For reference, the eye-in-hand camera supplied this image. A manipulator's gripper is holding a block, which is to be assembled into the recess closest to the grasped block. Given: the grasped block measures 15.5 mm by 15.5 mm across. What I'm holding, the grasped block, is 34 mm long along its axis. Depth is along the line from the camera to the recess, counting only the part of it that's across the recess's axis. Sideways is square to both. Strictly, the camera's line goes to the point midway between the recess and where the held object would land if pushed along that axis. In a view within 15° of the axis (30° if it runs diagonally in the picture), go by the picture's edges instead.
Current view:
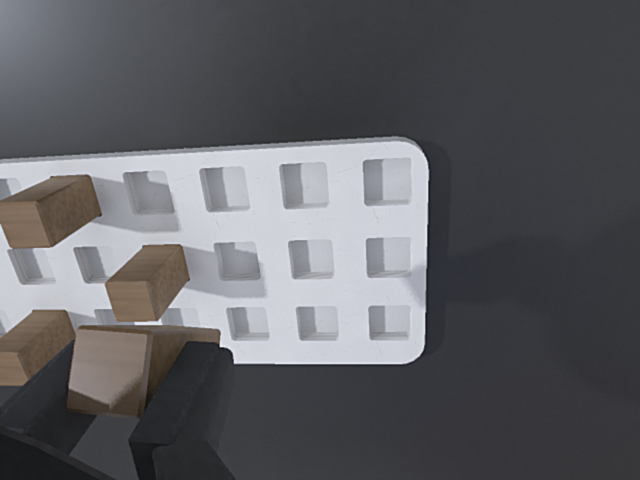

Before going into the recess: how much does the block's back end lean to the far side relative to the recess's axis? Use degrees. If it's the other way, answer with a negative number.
-29
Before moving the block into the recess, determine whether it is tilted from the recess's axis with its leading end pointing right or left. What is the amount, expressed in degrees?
Right, 21°
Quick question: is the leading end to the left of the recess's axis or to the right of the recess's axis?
Right
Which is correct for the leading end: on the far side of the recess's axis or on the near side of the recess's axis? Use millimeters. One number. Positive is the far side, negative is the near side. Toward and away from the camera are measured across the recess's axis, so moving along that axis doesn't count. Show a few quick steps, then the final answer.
Leading end at (190, 357), recess at (237, 261)
Gap along the axis ≈ 59.9 mm
Pushed straight in, it lands at (247, 254)
Its miss has a component of 11.8 px to the near side
Scale that way ≈ 2.31 px/mm
Offset = 11.8 / 2.31 = 5.1 mm
Answer: -5.1
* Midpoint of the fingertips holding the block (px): (152, 362)
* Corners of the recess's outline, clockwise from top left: (212, 242), (255, 241), (261, 280), (220, 281)
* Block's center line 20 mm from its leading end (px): (148, 364)
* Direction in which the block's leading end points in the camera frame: [0.16, 0.17, 0.97]
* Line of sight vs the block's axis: 25°
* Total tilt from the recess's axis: 35°
